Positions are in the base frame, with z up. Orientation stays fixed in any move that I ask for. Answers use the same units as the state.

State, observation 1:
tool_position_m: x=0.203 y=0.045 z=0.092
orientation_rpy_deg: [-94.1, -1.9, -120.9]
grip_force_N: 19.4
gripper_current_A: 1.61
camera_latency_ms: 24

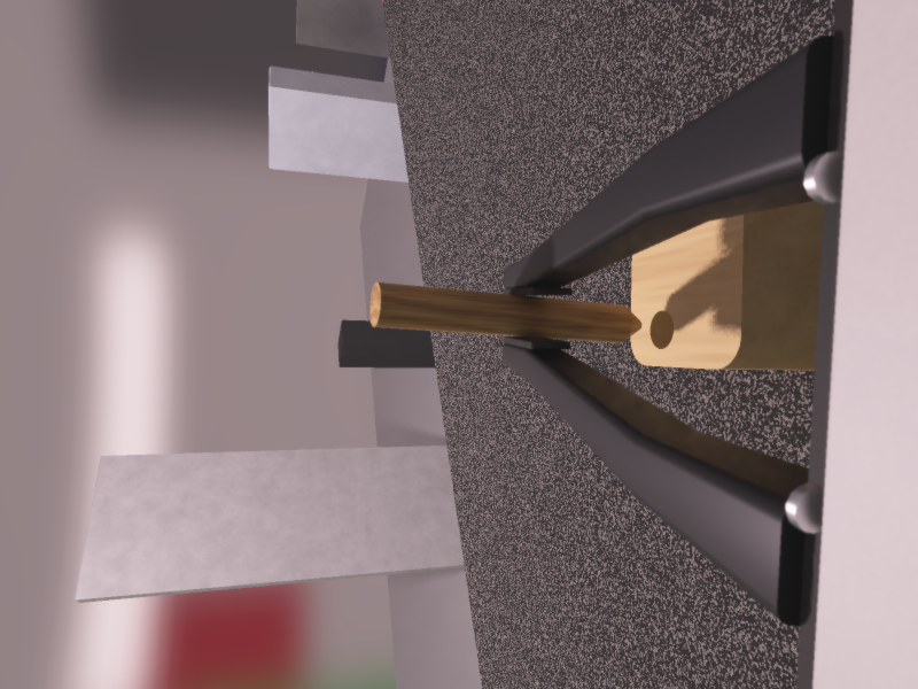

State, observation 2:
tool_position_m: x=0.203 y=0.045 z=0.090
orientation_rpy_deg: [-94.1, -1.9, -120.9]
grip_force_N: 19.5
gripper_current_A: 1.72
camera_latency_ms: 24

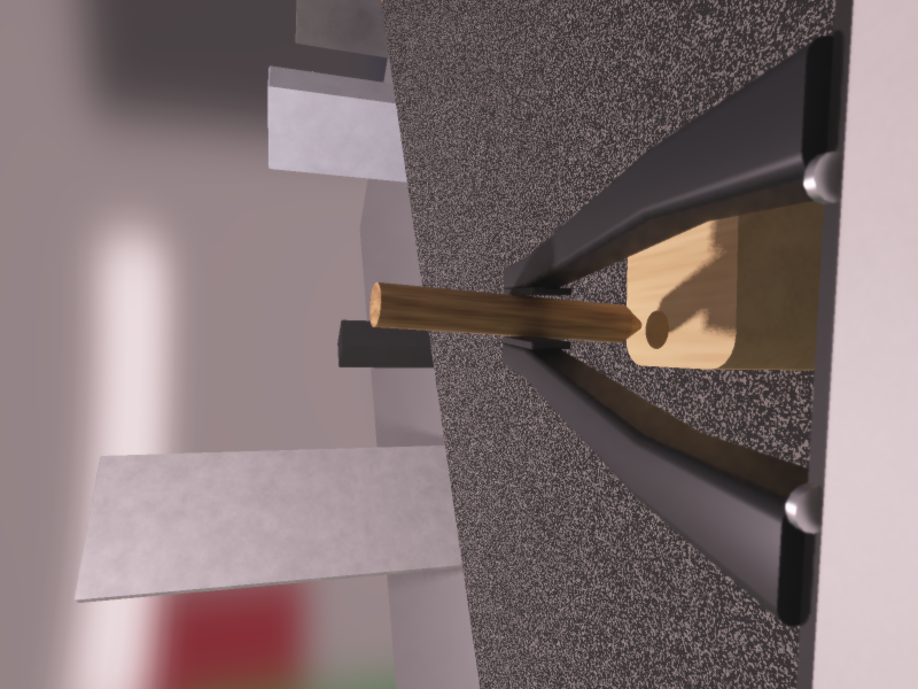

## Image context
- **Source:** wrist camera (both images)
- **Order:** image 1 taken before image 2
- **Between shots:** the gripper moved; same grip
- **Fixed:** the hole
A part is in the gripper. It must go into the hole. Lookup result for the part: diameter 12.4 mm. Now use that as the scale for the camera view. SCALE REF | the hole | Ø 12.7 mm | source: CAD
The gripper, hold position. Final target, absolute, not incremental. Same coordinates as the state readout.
x=0.203 y=0.045 z=0.090

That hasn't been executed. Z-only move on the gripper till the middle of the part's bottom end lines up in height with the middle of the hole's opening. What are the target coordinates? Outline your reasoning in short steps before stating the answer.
Now at x=0.203 y=0.045 z=0.090
Move by x=0.000 y=0.000 z=-0.005
x: 0.203 + 0.000 = 0.203
y: 0.045 + 0.000 = 0.045
z: 0.090 - 0.005 = 0.085
So: x=0.203 y=0.045 z=0.085
